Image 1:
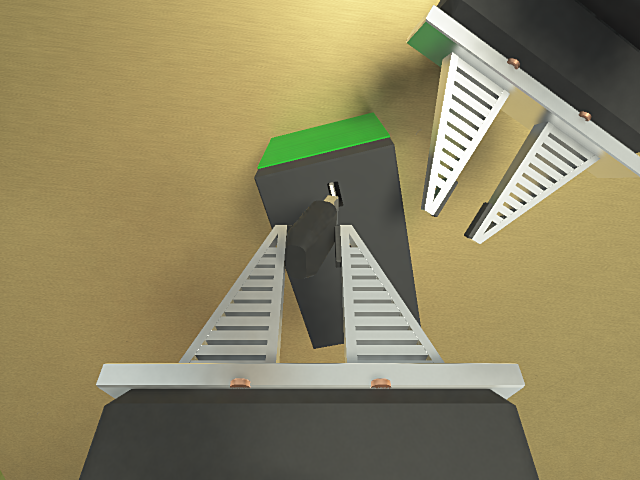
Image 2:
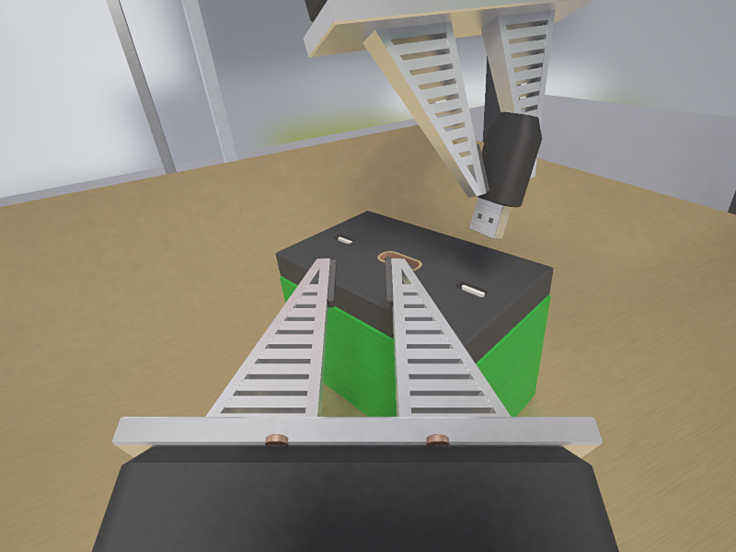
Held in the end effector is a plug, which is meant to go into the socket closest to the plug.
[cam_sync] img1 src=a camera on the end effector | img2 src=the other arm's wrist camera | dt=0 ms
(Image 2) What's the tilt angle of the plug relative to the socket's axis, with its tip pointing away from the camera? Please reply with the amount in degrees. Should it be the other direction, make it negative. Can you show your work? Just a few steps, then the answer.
If it were straight, the plug would be seen about 64° from end-on
It's seen about 79° from end-on
Its tail end leans 79 - 64 = 15° farther from the camera, so its tip points closer to the camera
=> -15

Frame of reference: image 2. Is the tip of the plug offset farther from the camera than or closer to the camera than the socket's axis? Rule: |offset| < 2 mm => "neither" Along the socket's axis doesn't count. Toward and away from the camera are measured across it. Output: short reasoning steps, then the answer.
Image 2: tip at (485, 234), socket at (471, 289)
Image 1: tip at (332, 209), socket at (335, 194)
Let g be the gap along the axis, d the offset away from image 2's camera, and s the offset to the right in image 2
s ≈ 3.8 mm
In image 2 it looks 19.6 mm out along the axis: 0.84 g + 0.55 d - 0.01 s = 19.6
In image 1 it looks -1.5 mm across the axis (right is positive): -0.78 d - 0.63 s = -1.5
Solving: g = 24.1 mm, d = -1.1 mm
=> neither

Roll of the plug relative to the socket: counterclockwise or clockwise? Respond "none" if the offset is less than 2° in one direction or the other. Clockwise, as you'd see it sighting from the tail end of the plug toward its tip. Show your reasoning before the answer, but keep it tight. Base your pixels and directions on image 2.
Across its tip, its midline runs from (473, 228) to (497, 239)
Matched to the socket, that would run from (470, 229) to (500, 239)
So it's rolled about 14° clockwise
=> Clockwise

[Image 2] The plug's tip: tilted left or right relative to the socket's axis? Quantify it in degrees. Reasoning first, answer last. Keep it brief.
Tip at (485, 234)
30 mm back along its center line: (510, 146)
If it were straight, that would be at (490, 148)
The difference has a component of 20.9 px right
At about 3.25 px/mm, that's 20.9 / 3.25 = 6.4 mm
Its tail end leans asin(6.4 / 30) = 12° that way, so its tip points left
=> Left, 12°
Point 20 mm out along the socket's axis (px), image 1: (337, 213)
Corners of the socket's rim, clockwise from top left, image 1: (326, 183), (337, 180), (343, 205), (332, 208)
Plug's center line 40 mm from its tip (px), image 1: (295, 262)
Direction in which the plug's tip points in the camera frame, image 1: [0.32, -0.47, 0.82]
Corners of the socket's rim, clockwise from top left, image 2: (454, 286), (461, 280), (489, 291), (482, 297)
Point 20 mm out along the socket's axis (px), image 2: (473, 242)
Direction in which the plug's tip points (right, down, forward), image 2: [-0.18, 0.92, 0.35]
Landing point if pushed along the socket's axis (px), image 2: (481, 291)
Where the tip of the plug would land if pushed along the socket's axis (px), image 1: (331, 187)

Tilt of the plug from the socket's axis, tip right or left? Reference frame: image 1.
Right

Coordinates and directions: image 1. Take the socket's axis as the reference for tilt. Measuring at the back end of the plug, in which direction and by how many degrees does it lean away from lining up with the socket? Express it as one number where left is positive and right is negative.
+18°
